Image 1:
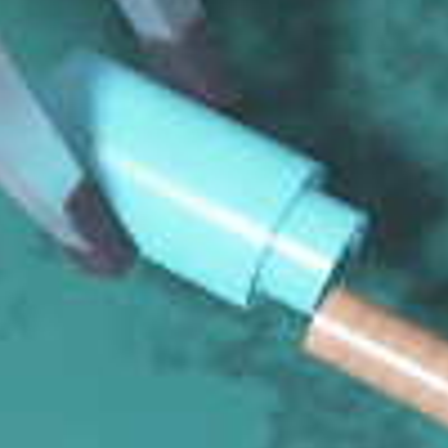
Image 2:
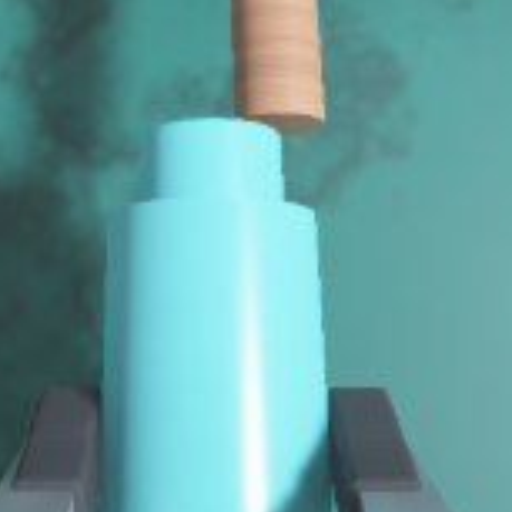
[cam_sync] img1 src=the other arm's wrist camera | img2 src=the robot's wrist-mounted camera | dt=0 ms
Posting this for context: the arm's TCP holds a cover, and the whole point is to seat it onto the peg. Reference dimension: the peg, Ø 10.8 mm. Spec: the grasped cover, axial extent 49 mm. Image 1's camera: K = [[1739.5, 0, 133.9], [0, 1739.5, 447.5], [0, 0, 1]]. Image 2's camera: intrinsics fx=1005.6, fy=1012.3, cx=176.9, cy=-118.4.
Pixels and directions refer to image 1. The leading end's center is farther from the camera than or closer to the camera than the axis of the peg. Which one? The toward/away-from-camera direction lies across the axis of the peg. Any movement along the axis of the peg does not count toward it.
farther

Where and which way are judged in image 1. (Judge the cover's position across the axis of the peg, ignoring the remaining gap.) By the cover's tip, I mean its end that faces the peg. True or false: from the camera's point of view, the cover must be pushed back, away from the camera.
False

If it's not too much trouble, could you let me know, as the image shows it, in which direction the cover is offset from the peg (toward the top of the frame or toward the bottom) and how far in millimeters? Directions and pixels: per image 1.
Toward the top of the frame, 7.5 mm

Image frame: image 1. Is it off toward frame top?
Yes
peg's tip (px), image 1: x=321, y=316
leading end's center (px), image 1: x=341, y=267
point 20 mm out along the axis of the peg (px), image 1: x=200, y=253
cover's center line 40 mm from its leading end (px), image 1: x=104, y=145
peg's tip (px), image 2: x=279, y=125
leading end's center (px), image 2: x=209, y=136
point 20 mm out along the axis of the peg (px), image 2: x=288, y=308
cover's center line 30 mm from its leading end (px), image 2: x=214, y=427
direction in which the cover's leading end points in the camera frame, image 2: [0.00, -0.88, 0.48]
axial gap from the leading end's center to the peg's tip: 1.3 mm
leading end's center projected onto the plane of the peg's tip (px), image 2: x=209, y=125
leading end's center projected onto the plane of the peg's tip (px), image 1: x=349, y=271
